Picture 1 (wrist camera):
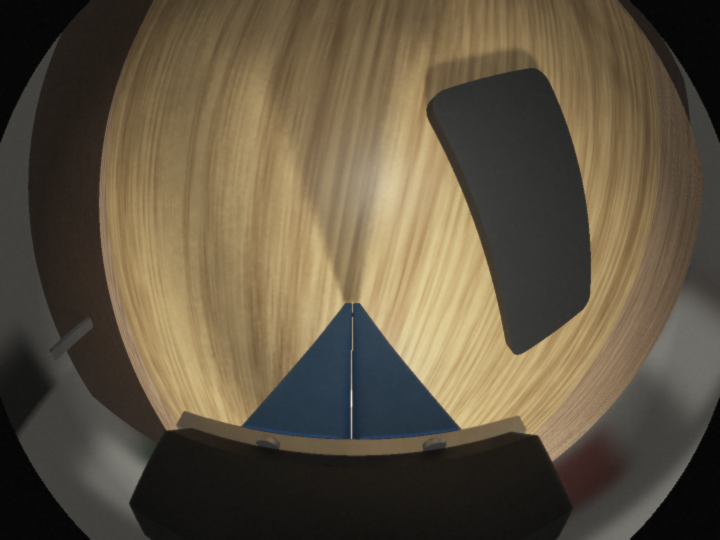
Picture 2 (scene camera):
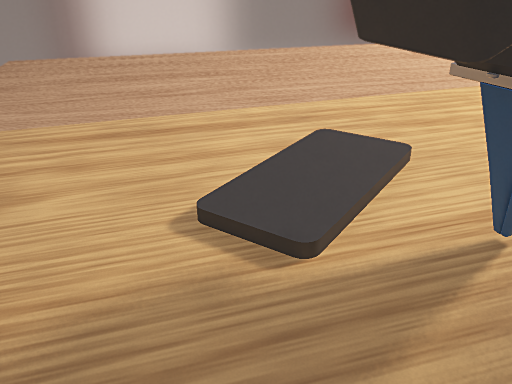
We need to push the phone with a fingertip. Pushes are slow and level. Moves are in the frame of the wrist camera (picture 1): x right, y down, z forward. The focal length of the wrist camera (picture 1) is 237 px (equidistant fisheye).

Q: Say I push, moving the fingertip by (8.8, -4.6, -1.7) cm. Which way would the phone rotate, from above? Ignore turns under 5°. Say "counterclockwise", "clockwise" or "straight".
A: clockwise

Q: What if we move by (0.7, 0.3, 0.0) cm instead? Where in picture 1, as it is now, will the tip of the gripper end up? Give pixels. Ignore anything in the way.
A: (367, 318)

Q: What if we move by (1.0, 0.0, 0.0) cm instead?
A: (374, 312)

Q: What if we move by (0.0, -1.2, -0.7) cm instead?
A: (351, 287)
